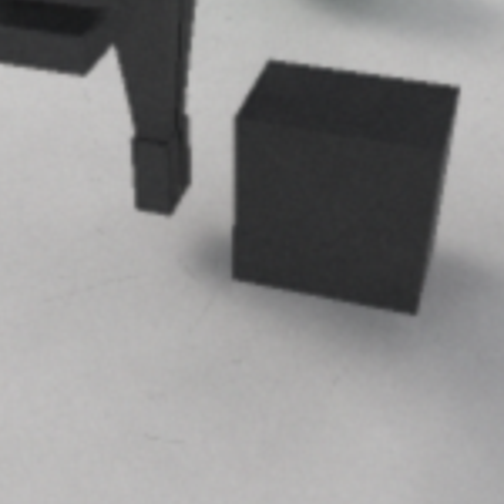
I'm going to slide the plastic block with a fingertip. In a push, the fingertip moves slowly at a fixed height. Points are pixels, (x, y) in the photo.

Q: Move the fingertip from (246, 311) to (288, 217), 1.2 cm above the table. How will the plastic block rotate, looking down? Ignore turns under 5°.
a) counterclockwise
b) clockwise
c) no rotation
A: b
